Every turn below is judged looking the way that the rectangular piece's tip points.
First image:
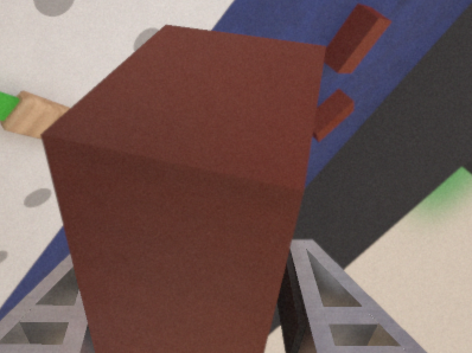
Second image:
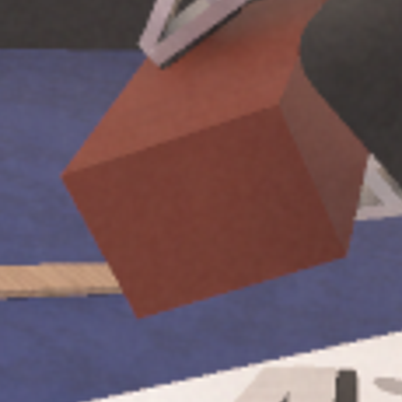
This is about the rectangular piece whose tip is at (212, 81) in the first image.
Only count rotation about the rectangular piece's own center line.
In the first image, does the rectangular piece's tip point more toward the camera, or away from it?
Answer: Toward
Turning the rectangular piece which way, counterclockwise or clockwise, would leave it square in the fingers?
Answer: Clockwise
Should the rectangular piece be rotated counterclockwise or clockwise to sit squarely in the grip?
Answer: Clockwise
